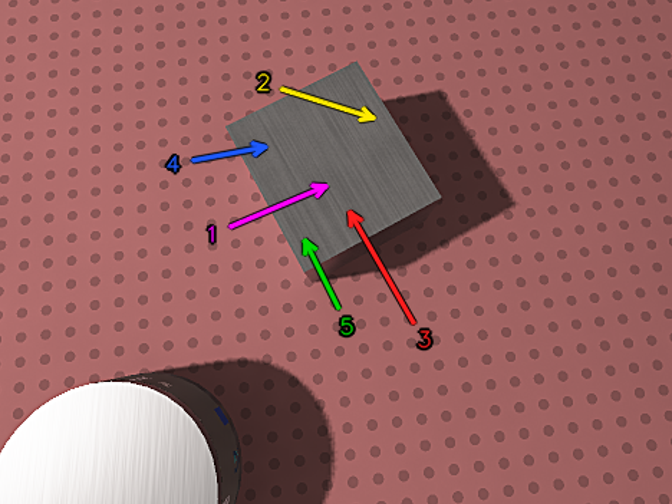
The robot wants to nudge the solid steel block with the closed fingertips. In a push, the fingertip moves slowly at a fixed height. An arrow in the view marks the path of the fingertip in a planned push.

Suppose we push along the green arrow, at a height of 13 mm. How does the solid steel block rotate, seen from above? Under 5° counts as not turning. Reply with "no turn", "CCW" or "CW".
CW
